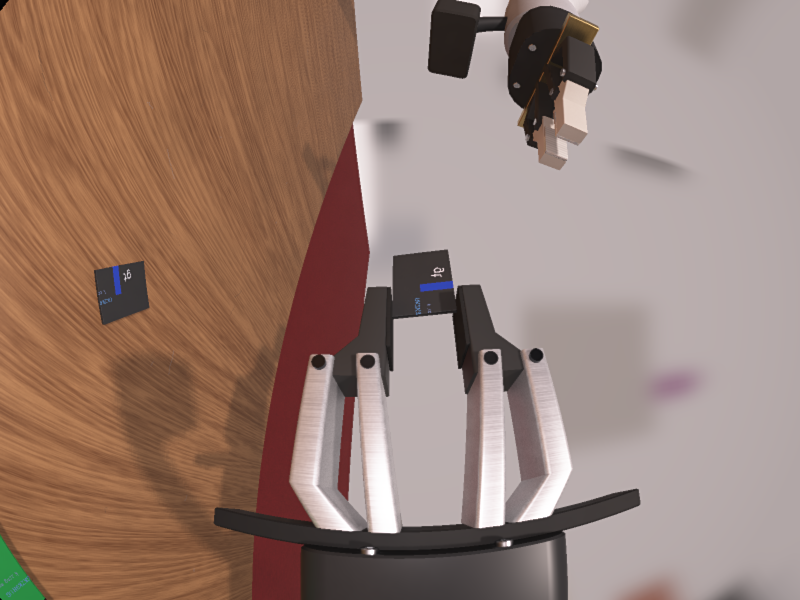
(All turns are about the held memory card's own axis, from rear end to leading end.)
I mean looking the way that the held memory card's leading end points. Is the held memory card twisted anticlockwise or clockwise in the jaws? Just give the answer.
Anticlockwise
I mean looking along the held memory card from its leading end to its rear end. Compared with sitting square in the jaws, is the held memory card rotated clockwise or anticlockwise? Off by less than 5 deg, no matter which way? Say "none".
Clockwise
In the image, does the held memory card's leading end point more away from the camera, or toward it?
Away
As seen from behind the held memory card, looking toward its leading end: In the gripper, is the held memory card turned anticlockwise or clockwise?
Anticlockwise
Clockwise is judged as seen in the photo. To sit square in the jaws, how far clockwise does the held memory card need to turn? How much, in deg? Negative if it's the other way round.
8.0
